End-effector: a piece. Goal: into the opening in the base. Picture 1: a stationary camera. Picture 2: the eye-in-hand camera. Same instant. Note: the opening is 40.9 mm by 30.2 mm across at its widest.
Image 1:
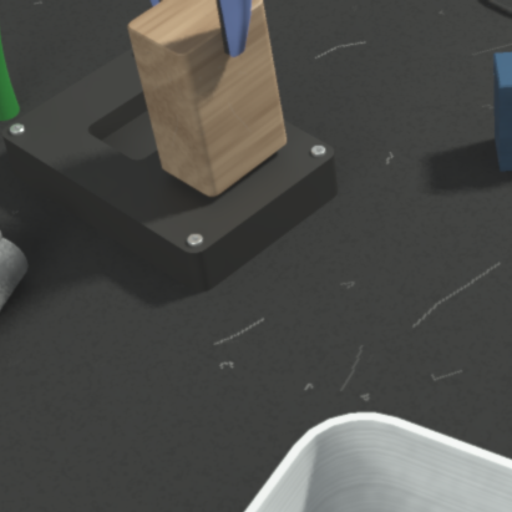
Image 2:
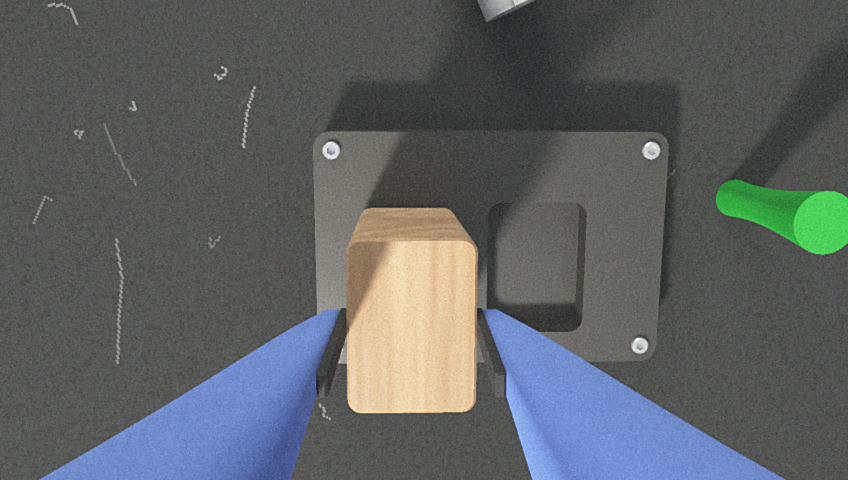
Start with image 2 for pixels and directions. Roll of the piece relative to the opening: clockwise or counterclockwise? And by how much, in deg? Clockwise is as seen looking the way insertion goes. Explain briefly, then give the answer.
Across its leading end, its midline runs from [362, 272] to [452, 271]
Matched to the opening, that would run from [362, 272] to [452, 271]
So it's rolled about 0°
So: 0°
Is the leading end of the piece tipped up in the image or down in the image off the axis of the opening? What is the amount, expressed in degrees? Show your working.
Leading end at [407, 271]
50 mm back along its center line: [410, 313]
If it were straight, that would be at [409, 320]
The difference has a component of 7.6 px up in the image
At about 4.13 px/mm, that's 7.6 / 4.13 = 1.8 mm
Its back end leans asin(1.8 / 50) = 2° that way, so its leading end points down in the image
So: down, 2°
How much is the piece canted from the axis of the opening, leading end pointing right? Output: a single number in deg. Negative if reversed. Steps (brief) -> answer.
Leading end at [407, 271]
50 mm back along its center line: [410, 313]
If it were straight, that would be at [409, 320]
The difference has a component of 1.1 px right
At about 4.29 px/mm, that's 1.1 / 4.29 = 0.3 mm
Its back end leans asin(0.3 / 50) = 0° that way
So: 0
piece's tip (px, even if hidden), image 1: [224, 154]
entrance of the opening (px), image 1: [151, 118]
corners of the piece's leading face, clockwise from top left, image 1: [160, 167], [236, 112], [288, 141], [213, 198]
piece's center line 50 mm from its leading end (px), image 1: [201, 42]
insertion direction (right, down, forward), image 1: [0.02, 0.69, 0.72]
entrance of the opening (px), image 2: [535, 268]
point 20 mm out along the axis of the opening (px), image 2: [549, 284]
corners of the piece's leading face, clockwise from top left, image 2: [362, 210], [452, 209], [451, 332], [363, 332]
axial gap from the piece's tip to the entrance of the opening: 3.5 mm
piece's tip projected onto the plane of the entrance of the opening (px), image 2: [407, 269]
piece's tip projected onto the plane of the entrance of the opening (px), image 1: [226, 161]
